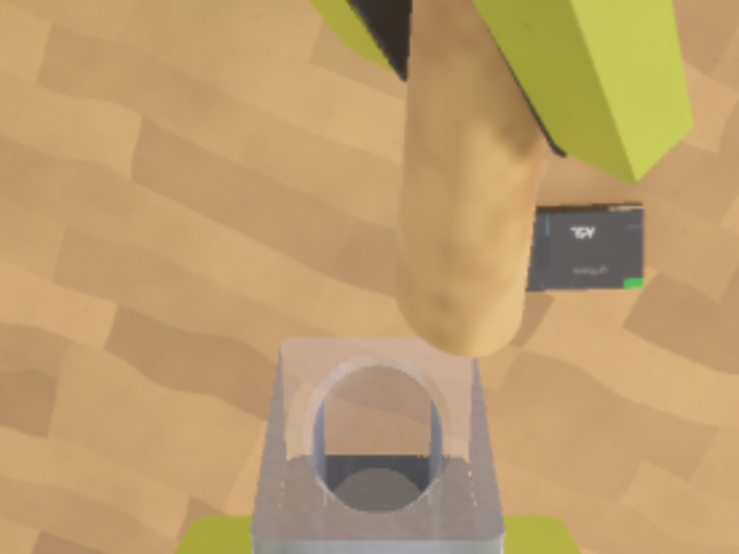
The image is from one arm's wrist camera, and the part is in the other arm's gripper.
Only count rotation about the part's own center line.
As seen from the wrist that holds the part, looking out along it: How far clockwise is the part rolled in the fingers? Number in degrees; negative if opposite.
31
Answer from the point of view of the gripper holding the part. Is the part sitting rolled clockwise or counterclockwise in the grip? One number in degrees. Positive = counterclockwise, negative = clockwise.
-31
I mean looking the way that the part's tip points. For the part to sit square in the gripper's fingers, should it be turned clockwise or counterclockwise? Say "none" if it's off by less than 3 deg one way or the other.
counterclockwise
